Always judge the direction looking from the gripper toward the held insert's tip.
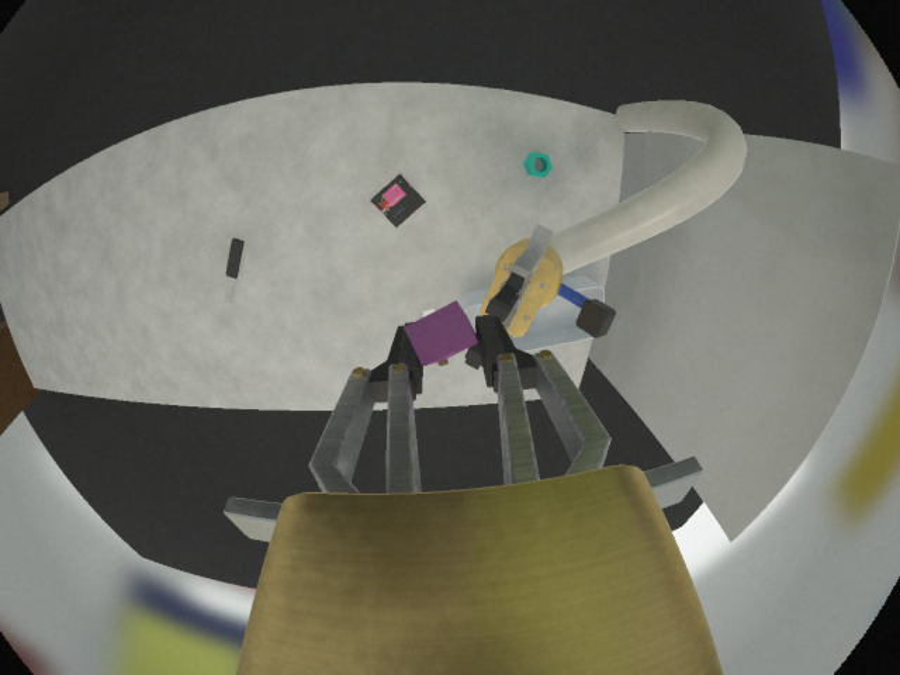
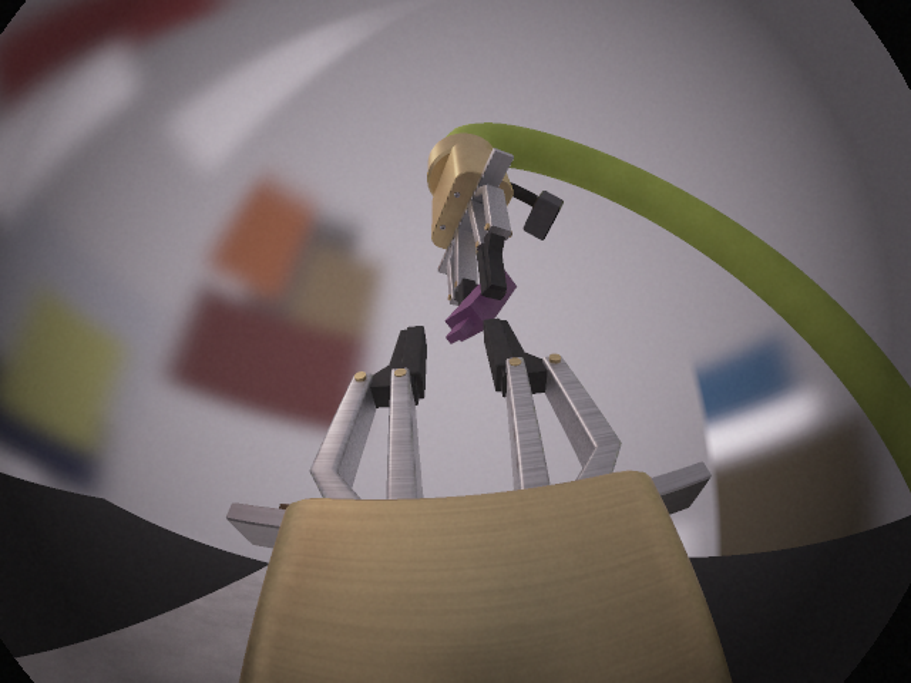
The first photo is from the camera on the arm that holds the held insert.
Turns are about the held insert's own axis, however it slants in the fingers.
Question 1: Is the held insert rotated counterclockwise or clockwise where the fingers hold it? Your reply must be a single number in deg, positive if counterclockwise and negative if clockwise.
21
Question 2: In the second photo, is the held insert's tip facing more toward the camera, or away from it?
toward
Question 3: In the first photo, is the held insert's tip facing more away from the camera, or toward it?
away
